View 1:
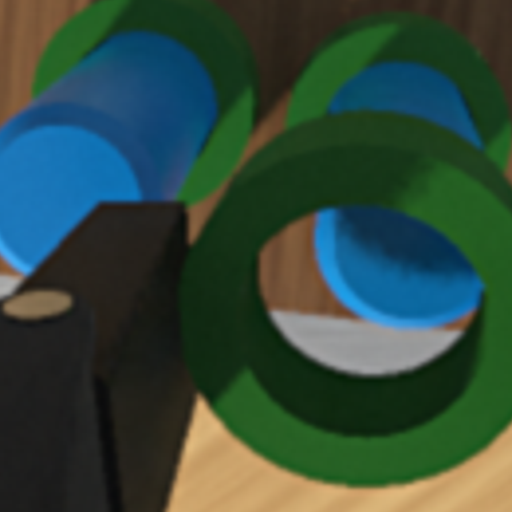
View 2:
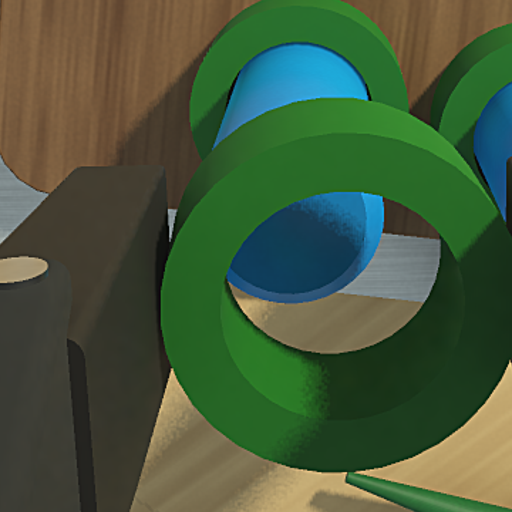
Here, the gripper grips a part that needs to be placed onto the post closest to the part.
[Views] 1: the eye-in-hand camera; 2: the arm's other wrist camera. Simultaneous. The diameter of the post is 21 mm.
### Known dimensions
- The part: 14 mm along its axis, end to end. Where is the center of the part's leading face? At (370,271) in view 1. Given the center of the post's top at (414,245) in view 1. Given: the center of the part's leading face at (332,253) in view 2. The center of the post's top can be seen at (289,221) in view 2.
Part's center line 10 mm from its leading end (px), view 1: (364,310)
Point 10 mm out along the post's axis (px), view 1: (419,278)
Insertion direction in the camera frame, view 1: [0.00, -0.22, 0.98]
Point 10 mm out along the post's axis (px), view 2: (285,255)
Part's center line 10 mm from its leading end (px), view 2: (340,291)
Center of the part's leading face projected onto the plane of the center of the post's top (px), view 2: (332,223)
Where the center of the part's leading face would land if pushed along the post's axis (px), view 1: (369,243)
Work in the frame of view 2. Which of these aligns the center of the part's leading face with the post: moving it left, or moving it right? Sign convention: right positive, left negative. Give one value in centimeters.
-0.48
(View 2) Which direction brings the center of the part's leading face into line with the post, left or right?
Left
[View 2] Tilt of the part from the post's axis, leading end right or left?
Left
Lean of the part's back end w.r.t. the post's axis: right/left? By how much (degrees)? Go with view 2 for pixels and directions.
4 degrees right
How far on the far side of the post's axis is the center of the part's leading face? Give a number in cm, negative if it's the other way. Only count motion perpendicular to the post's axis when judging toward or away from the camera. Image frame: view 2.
0.01
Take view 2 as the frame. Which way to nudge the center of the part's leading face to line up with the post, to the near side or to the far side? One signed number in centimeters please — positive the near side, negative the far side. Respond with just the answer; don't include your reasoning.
0.01
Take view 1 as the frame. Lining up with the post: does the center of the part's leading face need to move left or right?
Right
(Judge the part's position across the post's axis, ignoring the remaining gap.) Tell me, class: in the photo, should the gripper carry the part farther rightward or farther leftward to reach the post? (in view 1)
It should carry it farther rightward.
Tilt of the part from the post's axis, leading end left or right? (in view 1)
Right
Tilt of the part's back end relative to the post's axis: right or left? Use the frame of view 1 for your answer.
Left
